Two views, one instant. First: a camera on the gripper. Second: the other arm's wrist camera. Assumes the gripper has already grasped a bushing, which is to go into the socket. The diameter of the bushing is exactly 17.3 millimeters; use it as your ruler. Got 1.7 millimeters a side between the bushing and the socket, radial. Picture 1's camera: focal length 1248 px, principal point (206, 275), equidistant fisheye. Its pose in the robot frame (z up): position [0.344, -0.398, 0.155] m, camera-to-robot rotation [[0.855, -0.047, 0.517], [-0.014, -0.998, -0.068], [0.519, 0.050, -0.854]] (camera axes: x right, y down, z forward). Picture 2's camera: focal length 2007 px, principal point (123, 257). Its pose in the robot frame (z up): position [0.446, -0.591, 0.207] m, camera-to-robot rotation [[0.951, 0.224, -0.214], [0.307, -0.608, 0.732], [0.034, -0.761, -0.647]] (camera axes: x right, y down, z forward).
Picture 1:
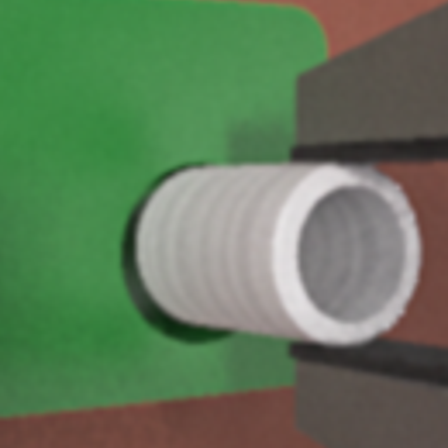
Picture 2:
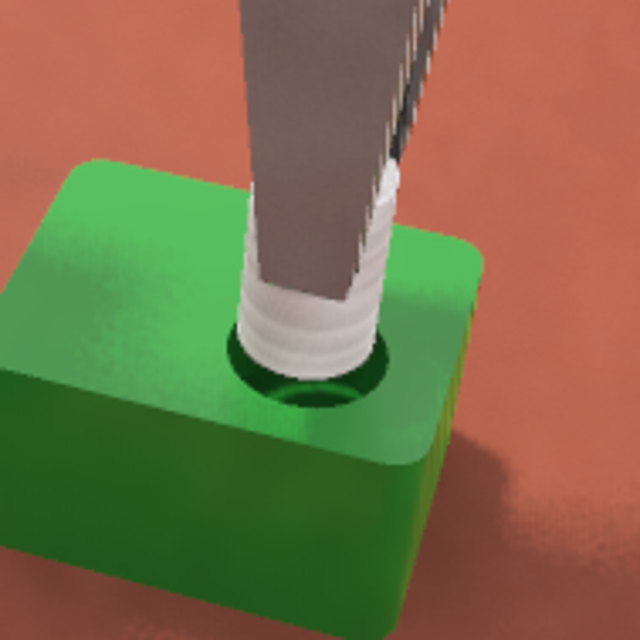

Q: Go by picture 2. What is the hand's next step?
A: It's lined up and straight, so slide it straight in.
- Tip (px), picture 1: (206, 245)
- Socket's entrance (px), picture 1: (201, 253)
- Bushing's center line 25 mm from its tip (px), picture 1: (343, 253)
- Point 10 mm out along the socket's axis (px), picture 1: (249, 257)
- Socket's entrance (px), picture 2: (307, 351)
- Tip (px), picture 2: (305, 332)
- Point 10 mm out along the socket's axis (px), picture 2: (315, 292)
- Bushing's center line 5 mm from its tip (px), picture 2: (309, 302)
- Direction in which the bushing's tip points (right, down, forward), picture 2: [-0.03, 0.76, 0.65]
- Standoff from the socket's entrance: 0.0022 m
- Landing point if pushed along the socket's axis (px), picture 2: (304, 344)
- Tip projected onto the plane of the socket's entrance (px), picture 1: (195, 245)

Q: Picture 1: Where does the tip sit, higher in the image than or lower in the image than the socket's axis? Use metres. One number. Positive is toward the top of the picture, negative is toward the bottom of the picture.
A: 0.0010

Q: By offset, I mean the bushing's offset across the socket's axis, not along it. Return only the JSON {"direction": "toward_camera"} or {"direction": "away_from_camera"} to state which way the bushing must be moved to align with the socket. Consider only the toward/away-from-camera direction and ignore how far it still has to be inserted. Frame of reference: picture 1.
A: {"direction": "away_from_camera"}

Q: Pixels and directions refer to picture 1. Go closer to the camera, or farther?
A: Farther.
